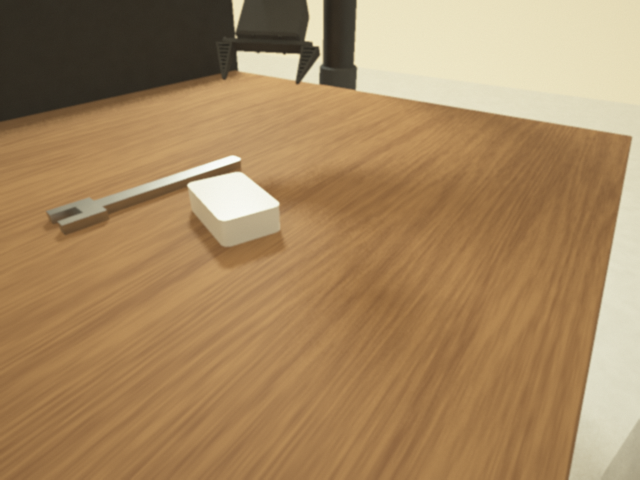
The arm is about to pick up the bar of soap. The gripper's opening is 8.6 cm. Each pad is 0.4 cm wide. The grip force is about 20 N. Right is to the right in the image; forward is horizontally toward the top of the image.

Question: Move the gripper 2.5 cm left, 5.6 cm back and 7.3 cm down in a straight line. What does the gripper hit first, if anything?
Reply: Nothing
